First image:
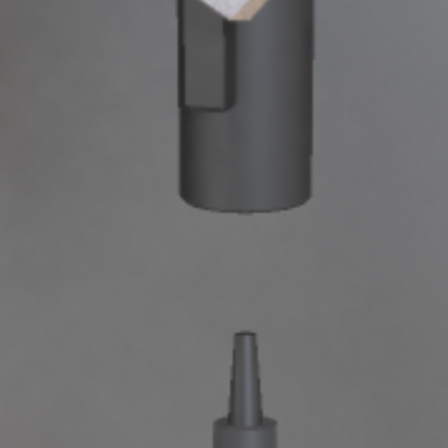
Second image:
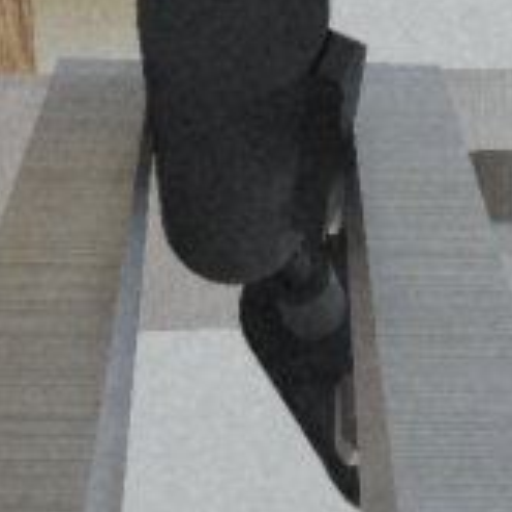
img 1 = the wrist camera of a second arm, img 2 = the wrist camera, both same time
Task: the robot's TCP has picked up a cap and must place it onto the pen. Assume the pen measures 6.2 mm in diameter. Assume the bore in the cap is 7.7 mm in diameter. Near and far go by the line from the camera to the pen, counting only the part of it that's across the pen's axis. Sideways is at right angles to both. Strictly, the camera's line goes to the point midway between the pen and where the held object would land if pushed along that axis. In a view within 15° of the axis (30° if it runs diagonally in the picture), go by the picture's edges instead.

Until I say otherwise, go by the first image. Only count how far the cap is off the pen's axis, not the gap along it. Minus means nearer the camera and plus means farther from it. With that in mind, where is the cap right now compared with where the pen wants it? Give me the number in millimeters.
+3 mm
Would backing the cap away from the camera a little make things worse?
Yes
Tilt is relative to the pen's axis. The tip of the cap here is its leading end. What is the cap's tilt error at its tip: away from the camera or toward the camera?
The tip is off by 8° away from the camera.
